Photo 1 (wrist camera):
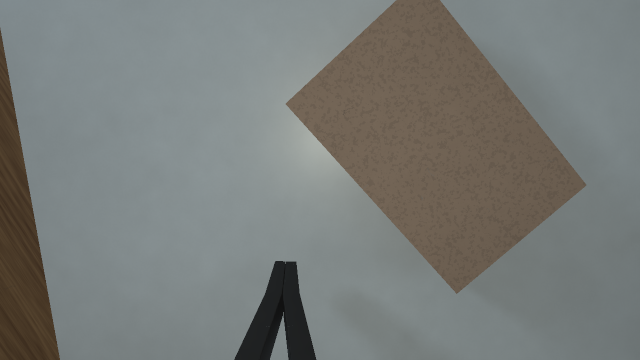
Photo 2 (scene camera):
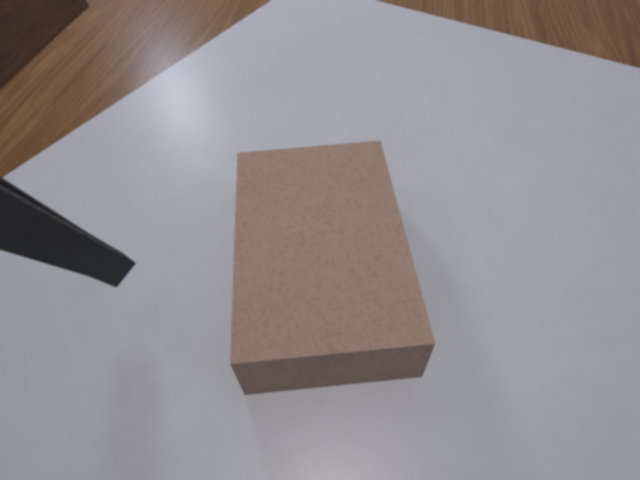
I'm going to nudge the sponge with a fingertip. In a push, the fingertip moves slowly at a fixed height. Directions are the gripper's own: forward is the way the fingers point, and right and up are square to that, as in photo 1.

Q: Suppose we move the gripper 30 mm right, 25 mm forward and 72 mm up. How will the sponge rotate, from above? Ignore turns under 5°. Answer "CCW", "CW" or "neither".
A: CW

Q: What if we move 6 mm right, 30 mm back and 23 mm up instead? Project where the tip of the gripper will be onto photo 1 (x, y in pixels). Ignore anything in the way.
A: [296, 282]

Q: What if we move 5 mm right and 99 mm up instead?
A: [295, 17]

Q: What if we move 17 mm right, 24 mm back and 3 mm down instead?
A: [326, 324]
